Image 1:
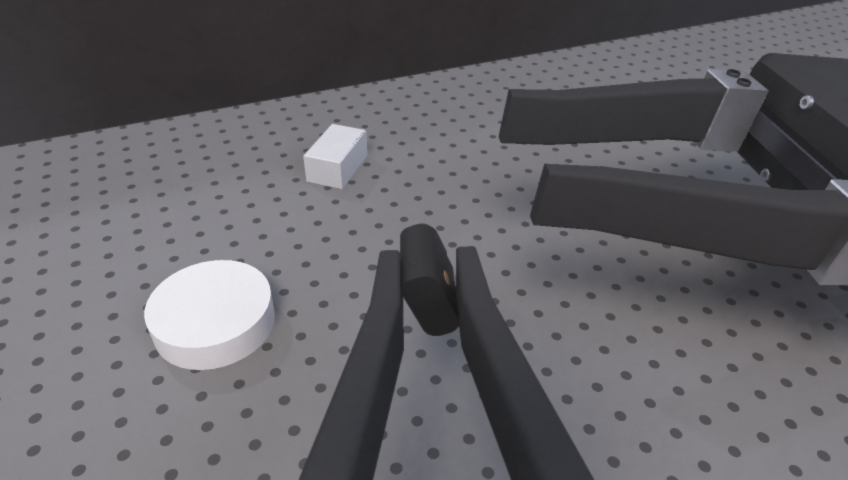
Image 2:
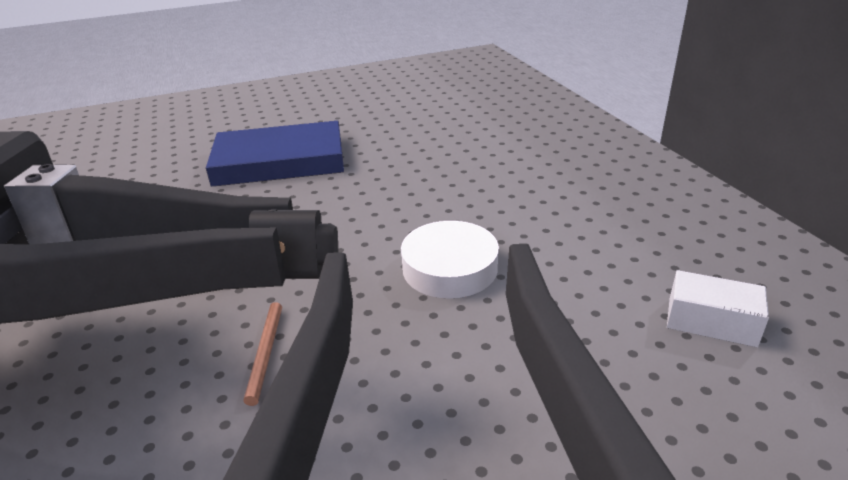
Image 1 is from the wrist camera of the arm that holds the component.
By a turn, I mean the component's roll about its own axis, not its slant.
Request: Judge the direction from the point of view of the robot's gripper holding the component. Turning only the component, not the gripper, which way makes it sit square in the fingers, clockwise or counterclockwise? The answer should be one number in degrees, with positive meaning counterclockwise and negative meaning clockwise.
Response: -20

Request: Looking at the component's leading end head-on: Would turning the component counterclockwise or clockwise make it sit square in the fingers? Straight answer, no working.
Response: counterclockwise

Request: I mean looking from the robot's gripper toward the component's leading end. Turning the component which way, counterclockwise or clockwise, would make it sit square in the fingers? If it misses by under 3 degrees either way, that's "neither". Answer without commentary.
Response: clockwise

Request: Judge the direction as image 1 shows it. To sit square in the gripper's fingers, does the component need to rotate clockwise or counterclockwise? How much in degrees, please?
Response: clockwise, 20 degrees
